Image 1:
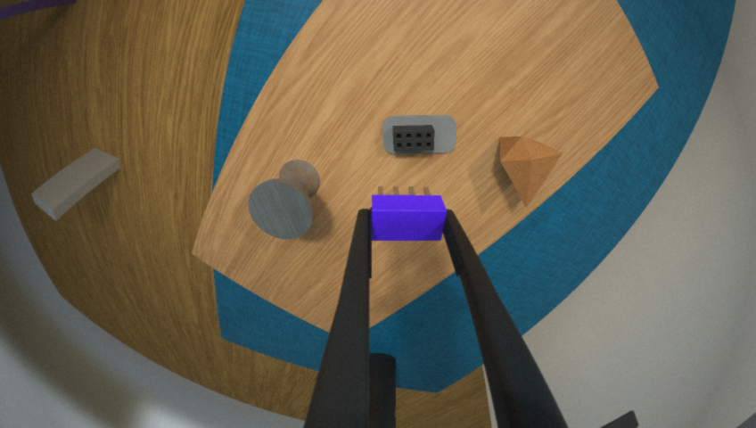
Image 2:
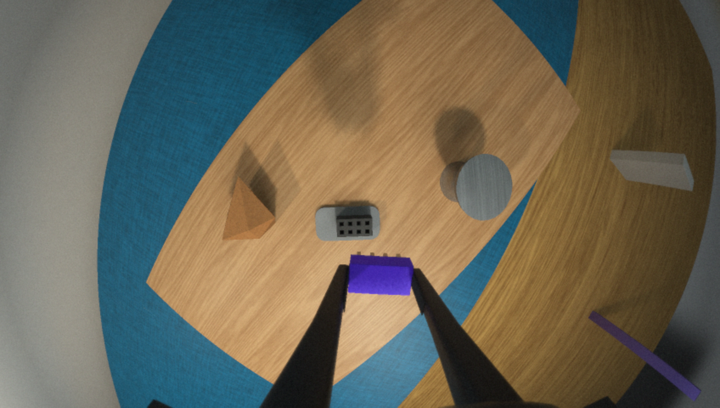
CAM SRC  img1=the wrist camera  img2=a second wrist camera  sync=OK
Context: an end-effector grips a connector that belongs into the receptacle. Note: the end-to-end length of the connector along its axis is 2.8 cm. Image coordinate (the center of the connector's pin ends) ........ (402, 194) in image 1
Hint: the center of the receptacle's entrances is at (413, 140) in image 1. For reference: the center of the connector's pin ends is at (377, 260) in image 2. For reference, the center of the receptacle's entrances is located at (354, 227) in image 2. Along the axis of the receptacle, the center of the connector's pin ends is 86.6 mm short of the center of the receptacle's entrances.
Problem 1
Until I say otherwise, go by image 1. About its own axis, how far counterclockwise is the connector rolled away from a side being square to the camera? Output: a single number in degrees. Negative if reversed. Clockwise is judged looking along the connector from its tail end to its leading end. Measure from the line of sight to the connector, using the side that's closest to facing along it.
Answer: -13
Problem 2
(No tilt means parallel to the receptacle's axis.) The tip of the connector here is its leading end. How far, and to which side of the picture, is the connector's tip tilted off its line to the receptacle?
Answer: 4° to the left
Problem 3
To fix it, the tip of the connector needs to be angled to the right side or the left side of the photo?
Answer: It needs to be angled to the right side.
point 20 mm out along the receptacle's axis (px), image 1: (415, 149)
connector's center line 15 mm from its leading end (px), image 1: (405, 210)
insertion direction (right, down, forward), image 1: [0.06, -0.57, 0.82]
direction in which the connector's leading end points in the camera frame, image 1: [-0.01, -0.57, 0.82]
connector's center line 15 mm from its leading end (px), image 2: (379, 270)
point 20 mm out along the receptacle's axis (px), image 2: (355, 233)
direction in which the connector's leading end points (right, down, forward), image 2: [0.02, -0.18, 0.98]
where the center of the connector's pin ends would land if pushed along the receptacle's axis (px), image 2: (366, 226)
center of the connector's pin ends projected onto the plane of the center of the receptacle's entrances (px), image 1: (399, 141)
